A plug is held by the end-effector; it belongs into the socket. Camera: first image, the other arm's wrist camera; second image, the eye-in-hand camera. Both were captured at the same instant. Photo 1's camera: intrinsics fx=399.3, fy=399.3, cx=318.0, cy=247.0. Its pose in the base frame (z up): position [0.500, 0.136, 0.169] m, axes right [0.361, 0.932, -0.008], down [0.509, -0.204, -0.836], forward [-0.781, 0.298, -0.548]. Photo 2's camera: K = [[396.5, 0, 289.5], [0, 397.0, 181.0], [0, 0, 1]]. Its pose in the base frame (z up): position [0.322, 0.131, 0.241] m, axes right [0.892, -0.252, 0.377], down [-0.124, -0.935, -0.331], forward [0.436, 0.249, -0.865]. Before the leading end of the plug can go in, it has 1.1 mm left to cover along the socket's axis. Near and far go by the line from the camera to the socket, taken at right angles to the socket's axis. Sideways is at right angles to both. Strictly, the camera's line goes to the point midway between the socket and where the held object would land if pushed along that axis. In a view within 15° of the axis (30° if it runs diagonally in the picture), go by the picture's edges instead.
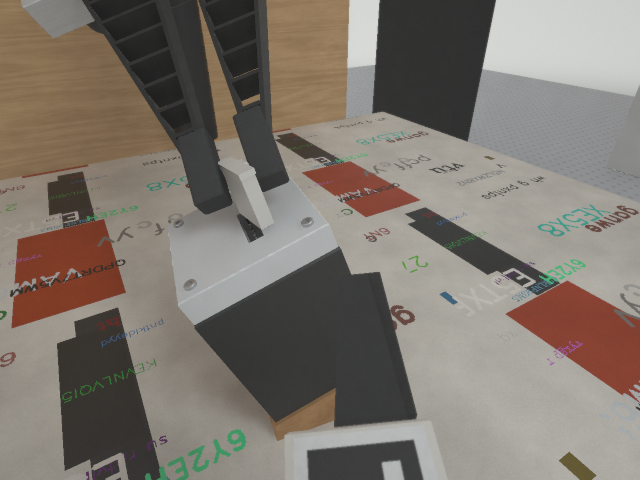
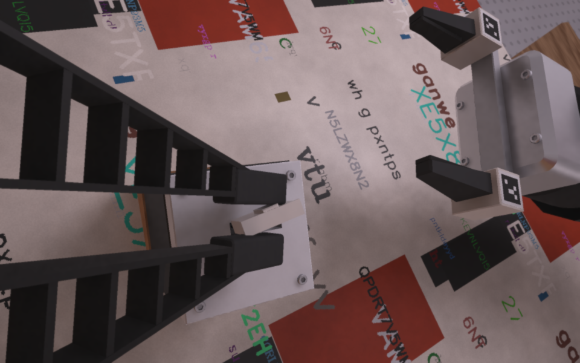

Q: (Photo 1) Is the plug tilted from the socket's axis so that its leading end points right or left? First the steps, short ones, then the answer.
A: Leading end at (256, 218)
20 mm back along its center line: (234, 167)
If it were straight, that would be at (230, 171)
The difference has a component of 5.6 px right
At about 3.05 px/mm, that's 5.6 / 3.05 = 1.8 mm
Its tail end leans asin(1.8 / 20) = 5° that way, so its leading end points left
=> left
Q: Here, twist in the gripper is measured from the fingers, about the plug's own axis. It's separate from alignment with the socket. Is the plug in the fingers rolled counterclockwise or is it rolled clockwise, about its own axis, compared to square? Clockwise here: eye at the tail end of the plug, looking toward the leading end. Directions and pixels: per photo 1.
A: counterclockwise
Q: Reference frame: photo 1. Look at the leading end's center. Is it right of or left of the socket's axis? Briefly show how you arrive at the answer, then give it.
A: Leading end at (256, 218), socket at (249, 224)
Gap along the axis ≈ 1.1 mm
Pushed straight in, it lands at (257, 220)
Its miss has a component of 9.3 px right
Scale that way ≈ 2.8 px/mm
Offset = 9.3 / 2.8 = 3.3 mm
=> right
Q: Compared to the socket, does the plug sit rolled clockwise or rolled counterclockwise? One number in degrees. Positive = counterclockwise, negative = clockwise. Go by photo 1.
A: 12
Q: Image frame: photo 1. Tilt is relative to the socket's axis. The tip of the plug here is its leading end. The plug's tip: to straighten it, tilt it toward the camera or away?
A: Away, by 5°.
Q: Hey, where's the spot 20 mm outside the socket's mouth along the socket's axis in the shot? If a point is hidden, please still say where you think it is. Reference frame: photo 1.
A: (223, 178)
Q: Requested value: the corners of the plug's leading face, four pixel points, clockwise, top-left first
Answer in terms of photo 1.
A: (240, 213), (251, 207), (274, 223), (262, 230)
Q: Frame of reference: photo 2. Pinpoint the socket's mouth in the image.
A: (256, 225)
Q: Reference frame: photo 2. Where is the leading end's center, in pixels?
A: (257, 217)
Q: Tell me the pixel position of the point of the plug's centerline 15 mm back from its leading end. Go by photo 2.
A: (268, 217)
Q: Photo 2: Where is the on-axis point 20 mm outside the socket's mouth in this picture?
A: (277, 231)
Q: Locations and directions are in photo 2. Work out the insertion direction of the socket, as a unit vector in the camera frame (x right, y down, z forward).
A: [-0.44, 0.00, 0.90]
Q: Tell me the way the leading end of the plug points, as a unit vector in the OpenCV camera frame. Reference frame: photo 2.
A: [-0.34, 0.07, 0.94]
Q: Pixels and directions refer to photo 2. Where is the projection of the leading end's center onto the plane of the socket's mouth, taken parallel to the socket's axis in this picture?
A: (256, 216)
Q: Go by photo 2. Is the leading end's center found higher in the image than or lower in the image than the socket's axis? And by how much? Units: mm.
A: 3.2 mm higher
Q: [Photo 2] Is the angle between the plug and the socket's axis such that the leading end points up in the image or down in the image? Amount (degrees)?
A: 3 deg down
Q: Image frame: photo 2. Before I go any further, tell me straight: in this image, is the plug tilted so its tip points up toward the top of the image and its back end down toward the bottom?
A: No
